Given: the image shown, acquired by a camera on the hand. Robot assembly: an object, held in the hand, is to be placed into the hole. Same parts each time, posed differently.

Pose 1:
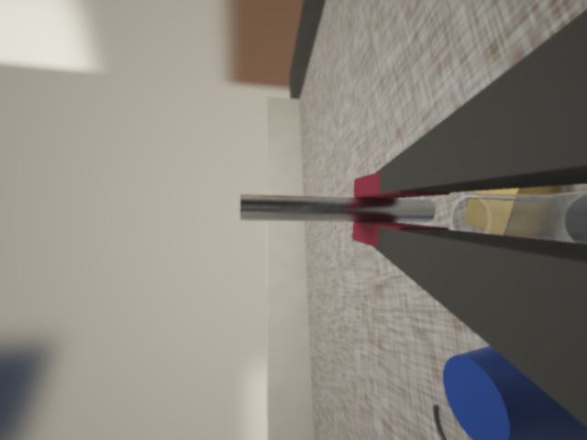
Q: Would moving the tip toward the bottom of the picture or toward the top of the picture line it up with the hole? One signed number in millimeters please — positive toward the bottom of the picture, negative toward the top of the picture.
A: +3
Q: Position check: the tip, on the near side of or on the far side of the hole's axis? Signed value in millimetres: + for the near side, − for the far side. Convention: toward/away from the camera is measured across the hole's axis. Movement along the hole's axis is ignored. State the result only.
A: -2
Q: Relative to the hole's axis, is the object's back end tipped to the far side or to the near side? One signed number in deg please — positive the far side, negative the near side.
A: 0.0
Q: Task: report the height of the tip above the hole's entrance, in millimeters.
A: 18

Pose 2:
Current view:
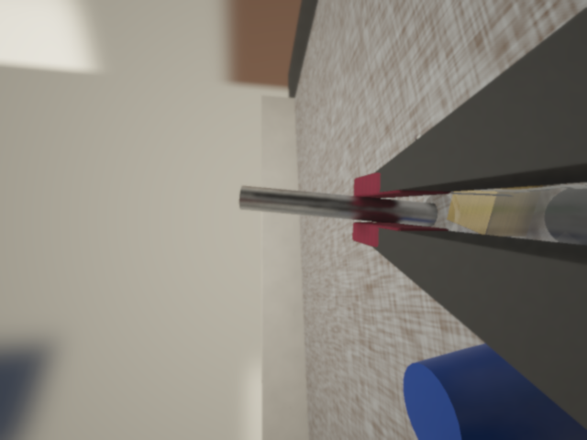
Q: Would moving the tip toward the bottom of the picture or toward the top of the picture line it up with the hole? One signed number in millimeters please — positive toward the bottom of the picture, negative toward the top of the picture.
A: 0
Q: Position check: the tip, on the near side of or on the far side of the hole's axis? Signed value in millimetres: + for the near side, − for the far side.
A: -2
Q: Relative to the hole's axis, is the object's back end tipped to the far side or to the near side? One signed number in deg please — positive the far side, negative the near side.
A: +9.0
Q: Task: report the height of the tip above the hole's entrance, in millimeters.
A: 1

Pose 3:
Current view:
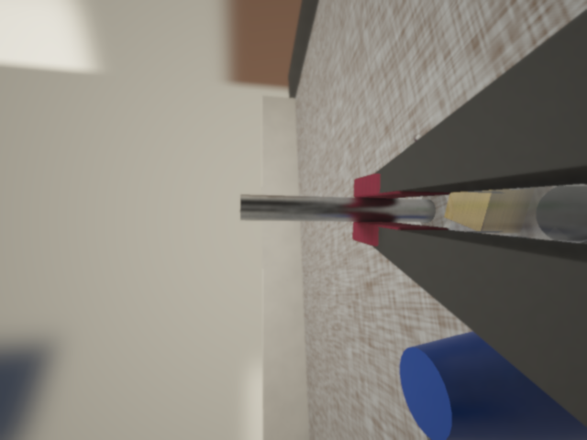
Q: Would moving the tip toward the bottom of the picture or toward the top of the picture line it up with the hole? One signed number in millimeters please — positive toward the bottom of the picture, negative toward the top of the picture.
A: 0
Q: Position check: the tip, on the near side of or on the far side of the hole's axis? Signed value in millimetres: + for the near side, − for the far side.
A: 0
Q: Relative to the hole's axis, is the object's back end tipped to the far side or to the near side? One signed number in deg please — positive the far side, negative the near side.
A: 0.0
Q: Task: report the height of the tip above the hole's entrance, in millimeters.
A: 2

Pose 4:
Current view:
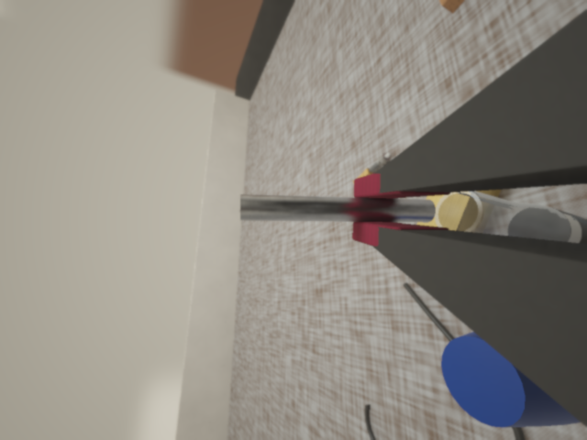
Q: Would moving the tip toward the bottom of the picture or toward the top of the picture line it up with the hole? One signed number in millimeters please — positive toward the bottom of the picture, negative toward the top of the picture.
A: -2
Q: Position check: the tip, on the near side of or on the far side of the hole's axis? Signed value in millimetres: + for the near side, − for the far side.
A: +1
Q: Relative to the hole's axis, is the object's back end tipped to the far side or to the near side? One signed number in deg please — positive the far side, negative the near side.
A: +13.6
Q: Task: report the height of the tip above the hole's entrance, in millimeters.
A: 19

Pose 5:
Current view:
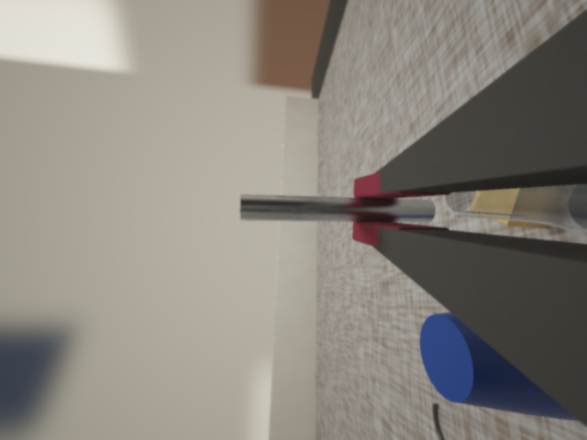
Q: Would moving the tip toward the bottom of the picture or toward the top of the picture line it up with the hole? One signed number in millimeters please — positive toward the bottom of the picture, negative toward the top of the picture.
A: -10
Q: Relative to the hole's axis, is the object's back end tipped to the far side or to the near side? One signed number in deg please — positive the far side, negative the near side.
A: -3.8
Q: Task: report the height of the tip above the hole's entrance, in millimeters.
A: 13

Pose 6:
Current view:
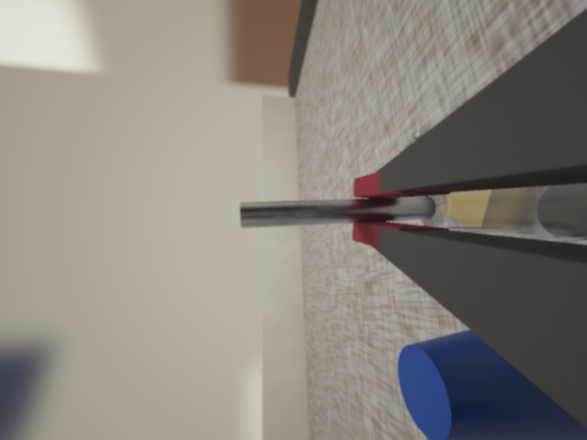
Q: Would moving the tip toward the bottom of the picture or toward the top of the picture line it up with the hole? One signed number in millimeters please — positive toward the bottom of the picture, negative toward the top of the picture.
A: -1
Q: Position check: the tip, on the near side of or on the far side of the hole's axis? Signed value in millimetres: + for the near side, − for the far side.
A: -2
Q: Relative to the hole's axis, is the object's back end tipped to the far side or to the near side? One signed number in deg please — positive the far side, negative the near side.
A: +0.2
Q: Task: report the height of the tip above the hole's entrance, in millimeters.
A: 0

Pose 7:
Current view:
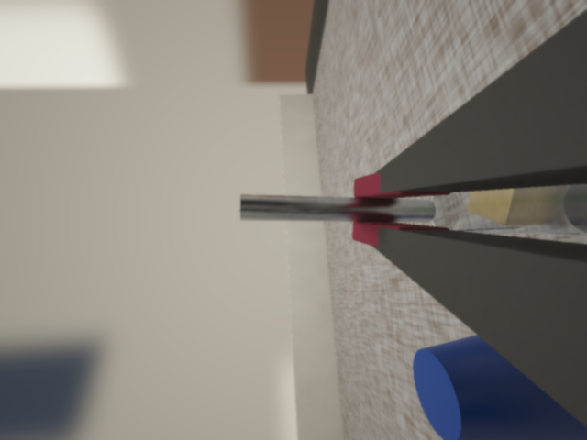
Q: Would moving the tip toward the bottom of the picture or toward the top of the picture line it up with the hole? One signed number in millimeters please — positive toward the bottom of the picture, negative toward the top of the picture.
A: 0
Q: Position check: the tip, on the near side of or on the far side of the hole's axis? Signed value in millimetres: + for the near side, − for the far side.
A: -2
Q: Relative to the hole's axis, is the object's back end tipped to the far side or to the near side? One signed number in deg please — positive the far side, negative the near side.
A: -5.4
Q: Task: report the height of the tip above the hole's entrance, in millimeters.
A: 6

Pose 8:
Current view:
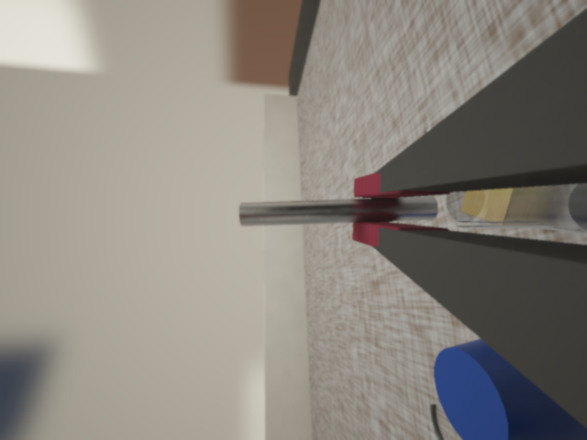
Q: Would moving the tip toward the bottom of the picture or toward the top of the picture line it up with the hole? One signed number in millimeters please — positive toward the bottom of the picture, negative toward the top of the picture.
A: -4
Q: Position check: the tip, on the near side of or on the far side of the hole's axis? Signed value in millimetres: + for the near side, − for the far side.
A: -6
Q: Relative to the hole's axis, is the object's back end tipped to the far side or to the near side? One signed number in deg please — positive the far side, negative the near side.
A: +10.0
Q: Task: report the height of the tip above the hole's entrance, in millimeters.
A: 9
